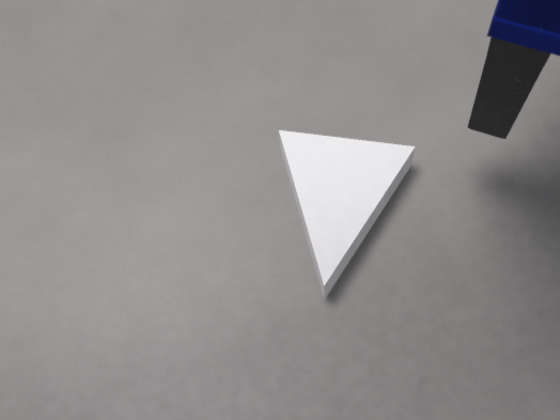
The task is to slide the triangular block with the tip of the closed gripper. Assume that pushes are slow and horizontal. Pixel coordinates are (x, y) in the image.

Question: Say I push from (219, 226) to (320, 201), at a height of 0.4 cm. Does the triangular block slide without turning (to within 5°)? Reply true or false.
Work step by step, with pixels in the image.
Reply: In the image, it goes mostly right.
The center of mass is at (339, 192).
The push's line passes through the center of mass.
Pushing right, through the center of mass, slides it with almost no turn.
Answer: true
